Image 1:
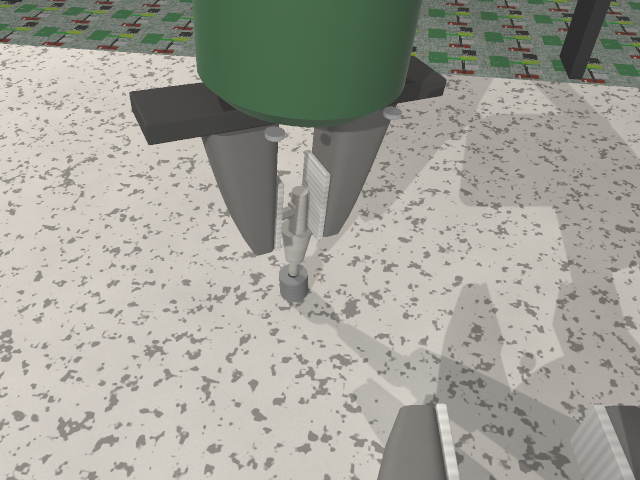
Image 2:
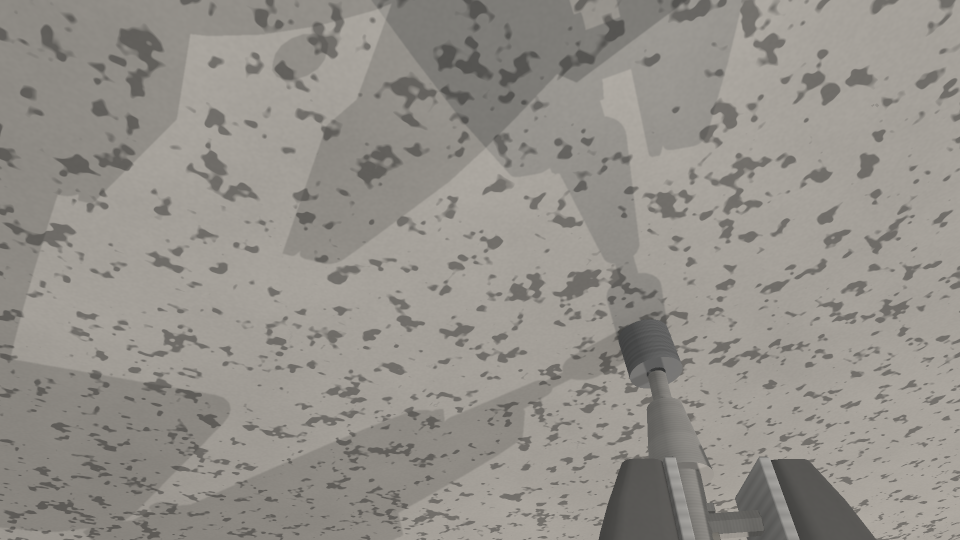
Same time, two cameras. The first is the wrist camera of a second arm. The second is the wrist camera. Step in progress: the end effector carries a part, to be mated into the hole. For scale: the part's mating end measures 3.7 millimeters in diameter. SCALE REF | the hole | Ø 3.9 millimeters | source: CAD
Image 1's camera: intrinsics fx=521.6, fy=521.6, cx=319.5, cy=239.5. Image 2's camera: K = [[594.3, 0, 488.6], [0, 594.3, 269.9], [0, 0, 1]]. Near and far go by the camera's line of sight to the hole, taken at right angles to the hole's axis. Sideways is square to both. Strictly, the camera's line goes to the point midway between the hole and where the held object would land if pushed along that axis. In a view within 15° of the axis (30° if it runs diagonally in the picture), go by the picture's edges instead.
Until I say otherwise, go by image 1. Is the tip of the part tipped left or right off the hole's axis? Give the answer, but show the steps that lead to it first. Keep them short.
Tip at [293, 272]
30 mm back along its center line: [298, 212]
If it were straight, that would be at [290, 213]
The difference has a component of 7.9 px right
At about 2.89 px/mm, that's 7.9 / 2.89 = 2.7 mm
Its back end leans asin(2.7 / 30) = 5° that way, so its tip points left
Answer: Left

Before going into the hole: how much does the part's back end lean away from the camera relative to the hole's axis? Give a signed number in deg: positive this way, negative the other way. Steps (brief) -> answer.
Tip at [293, 272]
30 mm back along its center line: [298, 212]
If it were straight, that would be at [290, 213]
The difference has a component of 1.2 px away from the camera
At about 1.89 px/mm, that's 1.2 / 1.89 = 0.6 mm
Its back end leans asin(0.6 / 30) = 1° that way, so its tip points towards the camera
Answer: +1
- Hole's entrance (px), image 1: [293, 273]
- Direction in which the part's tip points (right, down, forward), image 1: [-0.09, 0.74, 0.67]
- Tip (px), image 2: [656, 375]
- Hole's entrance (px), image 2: [656, 373]
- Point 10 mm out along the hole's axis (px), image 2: [670, 414]
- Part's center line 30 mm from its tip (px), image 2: [690, 516]
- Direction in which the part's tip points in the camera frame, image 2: [0.01, -0.69, 0.73]
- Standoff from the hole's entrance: 0.6 mm
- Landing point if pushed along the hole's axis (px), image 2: [656, 373]
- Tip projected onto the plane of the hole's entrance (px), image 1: [293, 273]
